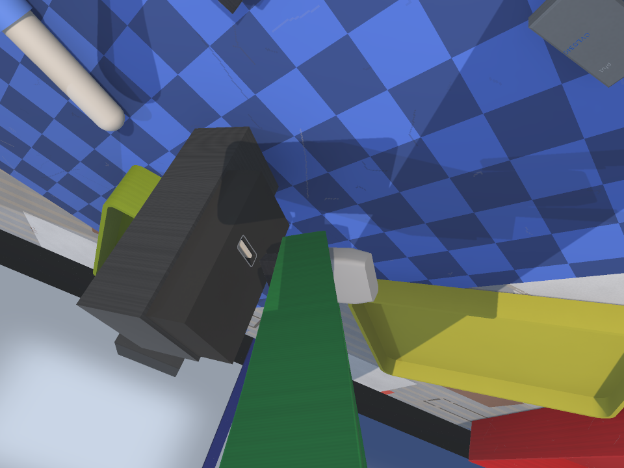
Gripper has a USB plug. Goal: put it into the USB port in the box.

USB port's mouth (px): (247, 251)
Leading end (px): (267, 271)
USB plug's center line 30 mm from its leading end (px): (346, 276)
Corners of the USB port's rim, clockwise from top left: (243, 235), (256, 255), (251, 266), (237, 247)
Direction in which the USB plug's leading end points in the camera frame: [-0.88, -0.01, 0.47]
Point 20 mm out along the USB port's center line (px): (297, 256)
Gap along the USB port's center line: 10.2 mm
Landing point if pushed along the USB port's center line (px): (242, 268)
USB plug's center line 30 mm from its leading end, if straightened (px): (349, 281)

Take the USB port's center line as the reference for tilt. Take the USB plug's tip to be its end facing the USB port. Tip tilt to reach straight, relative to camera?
4.9° toward the camera.

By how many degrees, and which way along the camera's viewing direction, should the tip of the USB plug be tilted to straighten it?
4.9° toward the camera

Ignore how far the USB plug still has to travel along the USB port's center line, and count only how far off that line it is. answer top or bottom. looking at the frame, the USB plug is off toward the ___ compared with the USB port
bottom

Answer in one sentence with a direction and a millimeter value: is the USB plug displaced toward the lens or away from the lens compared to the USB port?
It is displaced 1.9 mm toward the lens.

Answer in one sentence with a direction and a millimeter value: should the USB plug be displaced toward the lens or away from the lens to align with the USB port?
It should be displaced 1.9 mm away from the lens.

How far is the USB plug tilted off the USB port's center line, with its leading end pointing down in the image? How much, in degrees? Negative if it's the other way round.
3.3

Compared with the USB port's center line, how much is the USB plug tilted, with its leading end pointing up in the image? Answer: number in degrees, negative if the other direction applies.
-3.3

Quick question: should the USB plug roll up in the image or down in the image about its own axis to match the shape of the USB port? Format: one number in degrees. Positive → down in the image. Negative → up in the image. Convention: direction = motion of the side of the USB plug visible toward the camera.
21.2
